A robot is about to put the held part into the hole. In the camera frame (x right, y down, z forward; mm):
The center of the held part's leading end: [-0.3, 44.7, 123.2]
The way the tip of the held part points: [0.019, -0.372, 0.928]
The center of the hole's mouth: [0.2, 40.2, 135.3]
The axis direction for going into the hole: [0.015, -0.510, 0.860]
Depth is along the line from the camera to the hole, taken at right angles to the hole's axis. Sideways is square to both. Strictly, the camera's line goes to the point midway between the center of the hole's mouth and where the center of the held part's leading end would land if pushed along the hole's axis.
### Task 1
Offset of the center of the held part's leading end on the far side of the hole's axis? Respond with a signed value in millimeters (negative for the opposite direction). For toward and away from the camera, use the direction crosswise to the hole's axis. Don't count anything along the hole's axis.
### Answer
-2.3
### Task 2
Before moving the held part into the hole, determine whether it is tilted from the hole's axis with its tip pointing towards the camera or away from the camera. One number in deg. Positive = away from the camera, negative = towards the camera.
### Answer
+9
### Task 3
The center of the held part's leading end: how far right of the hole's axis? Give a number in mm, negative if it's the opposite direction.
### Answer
-0.4
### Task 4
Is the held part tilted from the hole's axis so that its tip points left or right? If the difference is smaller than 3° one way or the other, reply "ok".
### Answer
ok
